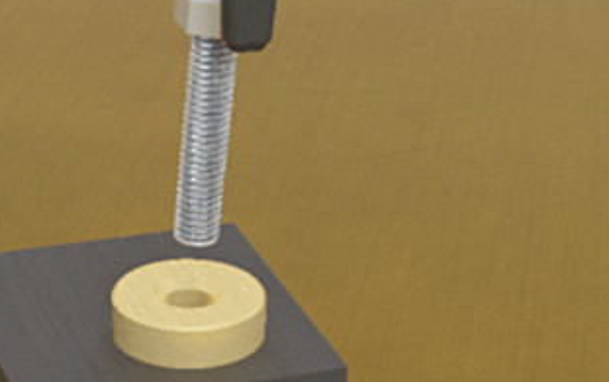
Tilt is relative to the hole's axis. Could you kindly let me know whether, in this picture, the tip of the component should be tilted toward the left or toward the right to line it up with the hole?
The tip should be tilted toward the right.
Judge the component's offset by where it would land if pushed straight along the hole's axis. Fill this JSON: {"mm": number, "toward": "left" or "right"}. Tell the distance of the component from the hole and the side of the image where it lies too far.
{"mm": 0.8, "toward": "right"}
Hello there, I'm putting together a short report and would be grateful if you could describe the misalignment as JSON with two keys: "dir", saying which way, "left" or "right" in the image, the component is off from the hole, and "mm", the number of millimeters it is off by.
{"dir": "right", "mm": 0.8}
